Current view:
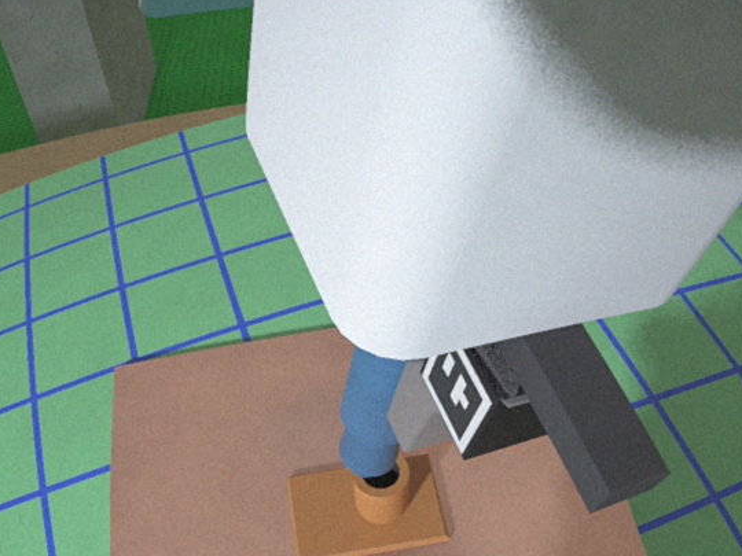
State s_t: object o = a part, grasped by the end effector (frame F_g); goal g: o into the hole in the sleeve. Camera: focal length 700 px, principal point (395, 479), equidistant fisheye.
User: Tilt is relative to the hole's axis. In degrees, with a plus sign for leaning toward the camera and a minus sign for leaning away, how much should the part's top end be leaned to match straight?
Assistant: -3°

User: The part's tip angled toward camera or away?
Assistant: away

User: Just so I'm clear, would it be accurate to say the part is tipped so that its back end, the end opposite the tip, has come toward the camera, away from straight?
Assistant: Yes

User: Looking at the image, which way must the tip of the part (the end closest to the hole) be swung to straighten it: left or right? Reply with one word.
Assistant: right

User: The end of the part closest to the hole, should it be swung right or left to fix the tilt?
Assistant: It should be swung right.

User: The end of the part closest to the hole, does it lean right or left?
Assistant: It leans left.

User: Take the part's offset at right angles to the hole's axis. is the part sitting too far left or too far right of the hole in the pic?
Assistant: too far left
